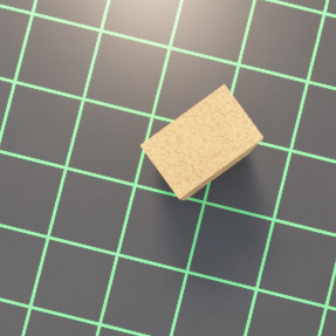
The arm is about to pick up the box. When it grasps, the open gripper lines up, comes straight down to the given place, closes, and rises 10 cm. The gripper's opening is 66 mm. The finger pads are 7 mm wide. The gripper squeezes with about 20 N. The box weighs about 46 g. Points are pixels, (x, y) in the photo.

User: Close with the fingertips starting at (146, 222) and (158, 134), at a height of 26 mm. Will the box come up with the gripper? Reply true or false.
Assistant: false
